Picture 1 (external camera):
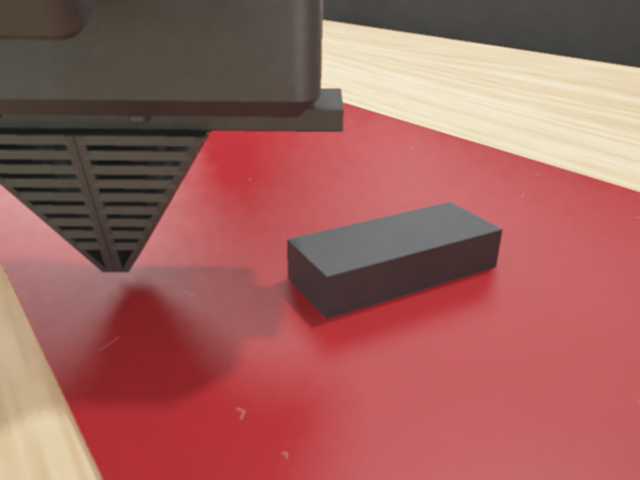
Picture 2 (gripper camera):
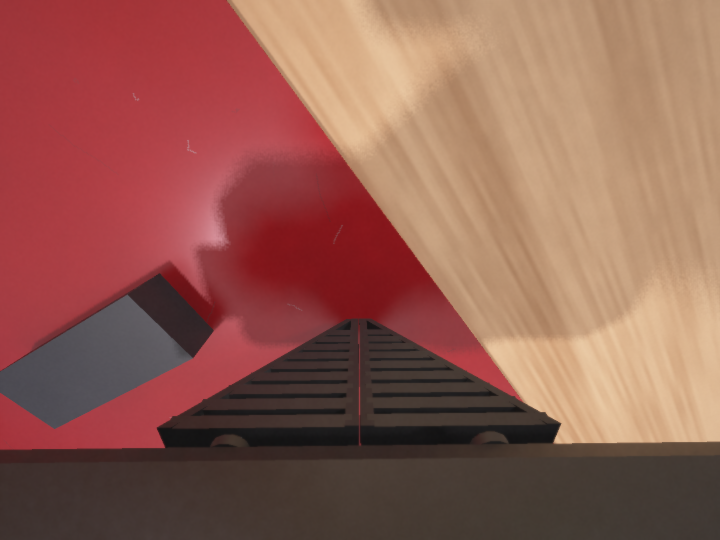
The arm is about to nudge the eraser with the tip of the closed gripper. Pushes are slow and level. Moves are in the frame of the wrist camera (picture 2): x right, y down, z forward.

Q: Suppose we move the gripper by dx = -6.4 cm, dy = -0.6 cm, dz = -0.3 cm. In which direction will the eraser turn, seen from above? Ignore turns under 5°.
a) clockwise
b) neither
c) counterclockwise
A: c

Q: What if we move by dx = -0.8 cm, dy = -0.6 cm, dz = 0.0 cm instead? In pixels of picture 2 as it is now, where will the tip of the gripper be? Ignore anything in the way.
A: (333, 318)

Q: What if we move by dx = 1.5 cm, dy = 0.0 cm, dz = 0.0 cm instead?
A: (407, 338)
